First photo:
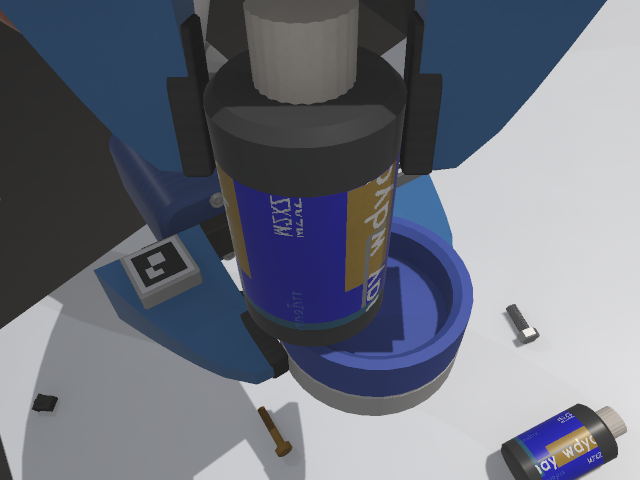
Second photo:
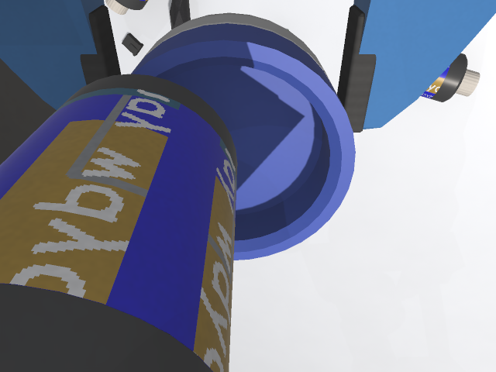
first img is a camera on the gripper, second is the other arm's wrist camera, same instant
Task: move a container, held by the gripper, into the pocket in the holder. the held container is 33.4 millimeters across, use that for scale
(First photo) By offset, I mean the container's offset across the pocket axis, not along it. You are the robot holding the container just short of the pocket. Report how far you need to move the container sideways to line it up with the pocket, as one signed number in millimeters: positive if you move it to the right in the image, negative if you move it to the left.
+14 mm
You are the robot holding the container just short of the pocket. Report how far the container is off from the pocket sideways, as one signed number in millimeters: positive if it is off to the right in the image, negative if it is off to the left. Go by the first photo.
-14 mm
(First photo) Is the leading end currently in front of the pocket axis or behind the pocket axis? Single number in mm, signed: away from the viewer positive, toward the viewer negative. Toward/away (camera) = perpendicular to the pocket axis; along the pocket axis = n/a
-6
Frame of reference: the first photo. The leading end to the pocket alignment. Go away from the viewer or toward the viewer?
Away
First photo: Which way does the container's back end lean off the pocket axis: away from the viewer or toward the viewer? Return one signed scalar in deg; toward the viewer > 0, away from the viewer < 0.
0
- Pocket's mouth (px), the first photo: (371,280)
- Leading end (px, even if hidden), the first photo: (314,291)
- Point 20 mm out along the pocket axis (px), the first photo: (376,223)
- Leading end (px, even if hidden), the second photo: (149,157)
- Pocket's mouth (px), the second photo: (228,171)
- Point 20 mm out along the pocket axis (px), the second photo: (222,239)
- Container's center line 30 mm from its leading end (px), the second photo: (97,280)
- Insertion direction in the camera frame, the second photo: [0.00, -0.57, 0.82]
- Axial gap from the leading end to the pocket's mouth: 2 mm
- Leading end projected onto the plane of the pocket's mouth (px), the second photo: (151,152)
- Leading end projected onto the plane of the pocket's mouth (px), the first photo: (314,296)
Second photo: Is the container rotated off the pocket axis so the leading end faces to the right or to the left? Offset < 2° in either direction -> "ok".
ok
